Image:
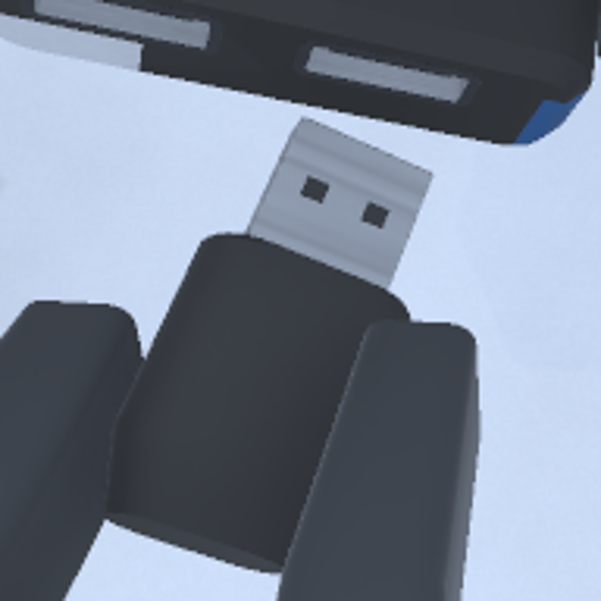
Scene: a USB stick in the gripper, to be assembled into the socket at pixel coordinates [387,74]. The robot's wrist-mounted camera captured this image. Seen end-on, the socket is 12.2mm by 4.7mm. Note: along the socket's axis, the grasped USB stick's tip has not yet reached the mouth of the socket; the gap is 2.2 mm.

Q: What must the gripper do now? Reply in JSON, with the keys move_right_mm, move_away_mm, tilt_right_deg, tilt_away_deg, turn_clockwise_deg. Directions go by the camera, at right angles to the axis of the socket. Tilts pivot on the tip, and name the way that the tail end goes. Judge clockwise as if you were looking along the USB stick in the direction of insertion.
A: {"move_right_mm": 0.8, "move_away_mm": -11.5, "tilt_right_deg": 11, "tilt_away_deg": 2, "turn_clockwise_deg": -6}

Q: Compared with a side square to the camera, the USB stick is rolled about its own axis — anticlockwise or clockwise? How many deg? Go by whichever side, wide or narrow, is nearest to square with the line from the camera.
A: Clockwise, 7°

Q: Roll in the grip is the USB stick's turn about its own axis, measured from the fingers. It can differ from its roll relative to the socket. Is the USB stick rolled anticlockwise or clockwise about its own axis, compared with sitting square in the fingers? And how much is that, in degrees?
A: Clockwise, 27°
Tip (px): [363, 152]
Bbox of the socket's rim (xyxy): [305, 45, 469, 102]
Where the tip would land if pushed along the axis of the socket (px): [367, 128]
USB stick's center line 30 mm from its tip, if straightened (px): [297, 510]
